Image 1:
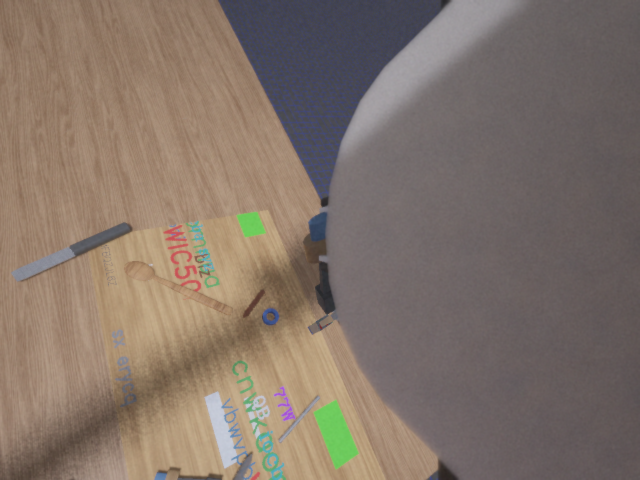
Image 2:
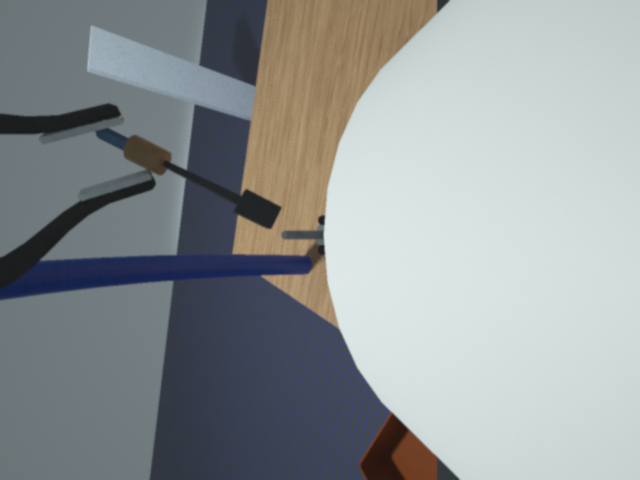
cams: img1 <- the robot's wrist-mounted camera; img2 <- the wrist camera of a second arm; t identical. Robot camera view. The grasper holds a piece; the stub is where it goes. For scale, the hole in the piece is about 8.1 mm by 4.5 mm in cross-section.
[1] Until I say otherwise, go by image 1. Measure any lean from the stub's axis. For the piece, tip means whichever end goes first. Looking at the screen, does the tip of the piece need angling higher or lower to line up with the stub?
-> Higher
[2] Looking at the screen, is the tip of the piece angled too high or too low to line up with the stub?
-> Too low
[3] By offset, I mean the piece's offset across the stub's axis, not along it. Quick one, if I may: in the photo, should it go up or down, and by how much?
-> Down, 6.3 mm
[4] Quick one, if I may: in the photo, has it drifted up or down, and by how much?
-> Up, 6.3 mm
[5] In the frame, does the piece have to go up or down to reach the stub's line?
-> It has to go down in the frame.
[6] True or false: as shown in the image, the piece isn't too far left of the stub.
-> False
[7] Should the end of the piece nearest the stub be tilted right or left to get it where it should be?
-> left
